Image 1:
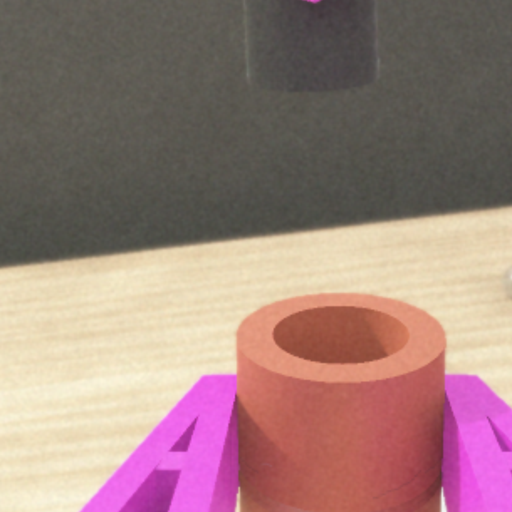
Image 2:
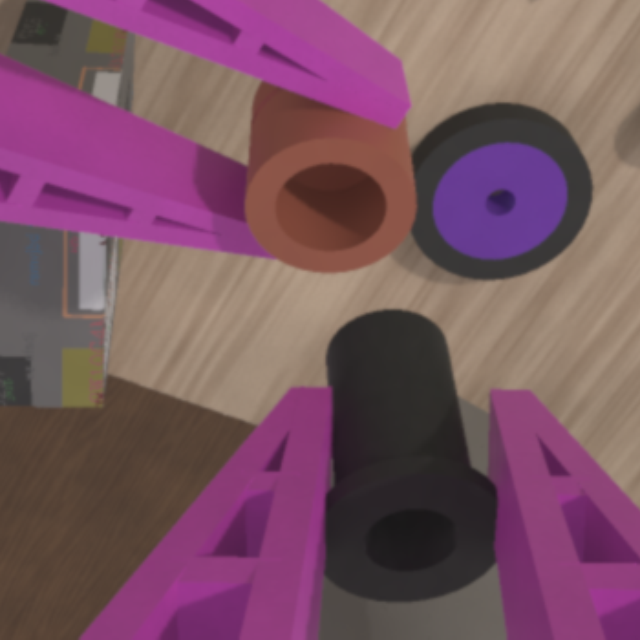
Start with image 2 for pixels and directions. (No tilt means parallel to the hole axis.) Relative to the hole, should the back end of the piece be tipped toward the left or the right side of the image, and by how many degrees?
Toward the left side, 2 degrees
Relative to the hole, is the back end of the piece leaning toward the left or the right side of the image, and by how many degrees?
Toward the right side, 2 degrees
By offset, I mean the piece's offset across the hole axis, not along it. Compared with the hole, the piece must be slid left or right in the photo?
Left
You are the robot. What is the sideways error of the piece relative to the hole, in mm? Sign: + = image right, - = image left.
+5.8 mm
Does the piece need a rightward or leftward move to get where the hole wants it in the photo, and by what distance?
Leftward, 5.8 mm
